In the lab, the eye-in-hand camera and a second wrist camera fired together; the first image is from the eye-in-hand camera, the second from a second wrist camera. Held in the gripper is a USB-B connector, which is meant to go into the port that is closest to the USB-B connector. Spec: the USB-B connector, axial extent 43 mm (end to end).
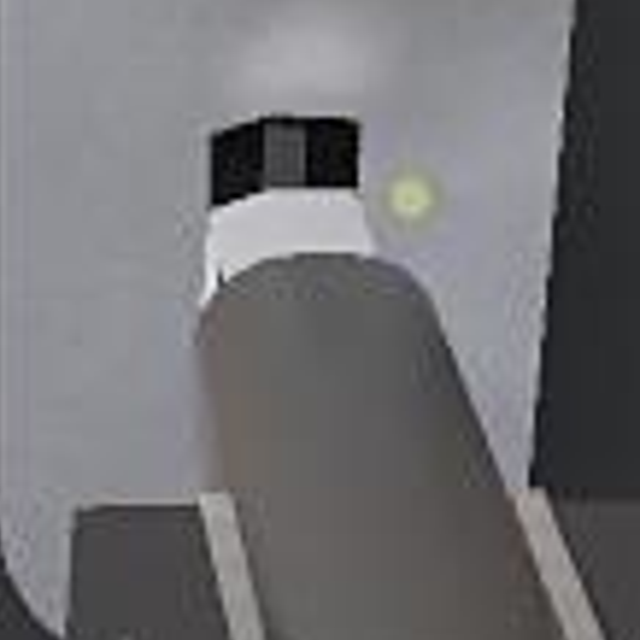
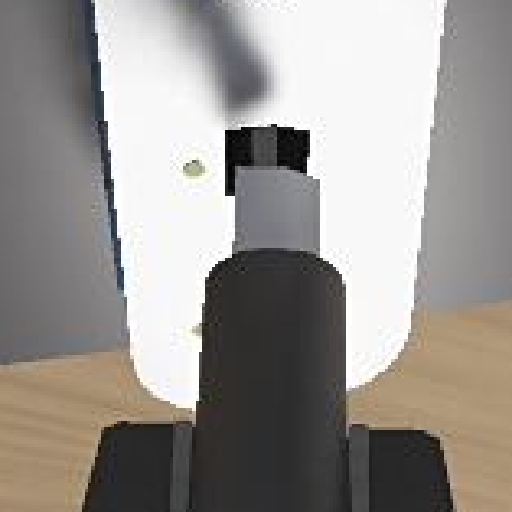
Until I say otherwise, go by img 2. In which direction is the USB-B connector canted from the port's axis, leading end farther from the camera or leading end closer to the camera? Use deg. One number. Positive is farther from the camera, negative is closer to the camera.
2

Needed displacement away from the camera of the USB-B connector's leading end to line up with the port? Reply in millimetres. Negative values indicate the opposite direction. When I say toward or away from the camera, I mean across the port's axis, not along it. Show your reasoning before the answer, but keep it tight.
Img 2: leading end at (277, 198), port at (266, 159)
Img 1: leading end at (276, 257), port at (282, 188)
Let g be the gap along the axis, d the offset away from img 2's camera, and s the offset to the right in img 2
s ≈ 0.2 mm
In img 2 it looks 3.6 mm out along the axis: 0.71 g + 0.7 d = 3.6
In img 1 it looks 3.6 mm out along the axis: 0.44 g - 0.88 d + 0.18 s = 3.6
Solving: g = 6.1 mm, d = -1.0 mm
Answer: 1.0

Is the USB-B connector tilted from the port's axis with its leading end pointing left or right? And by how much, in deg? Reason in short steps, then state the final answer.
Leading end at (277, 198)
30 mm back along its center line: (269, 481)
If it were straight, that would be at (341, 479)
The difference has a component of 70.0 px left
At about 13.14 px/mm, that's 70.0 / 13.14 = 5.3 mm
Its tail end leans asin(5.3 / 30) = 10° that way, so its leading end points right
Answer: 10° right

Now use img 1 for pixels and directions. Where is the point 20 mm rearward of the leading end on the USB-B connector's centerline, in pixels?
(338, 468)

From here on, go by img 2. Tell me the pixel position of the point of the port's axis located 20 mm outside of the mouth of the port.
(304, 327)

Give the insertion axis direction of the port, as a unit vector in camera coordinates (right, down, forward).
[-0.15, -0.76, 0.64]

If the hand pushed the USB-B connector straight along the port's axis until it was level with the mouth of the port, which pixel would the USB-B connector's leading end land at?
(266, 151)

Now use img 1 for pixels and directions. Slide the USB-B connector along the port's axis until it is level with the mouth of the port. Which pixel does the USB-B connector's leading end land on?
(281, 206)

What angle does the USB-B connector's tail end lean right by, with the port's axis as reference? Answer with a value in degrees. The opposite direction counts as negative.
10
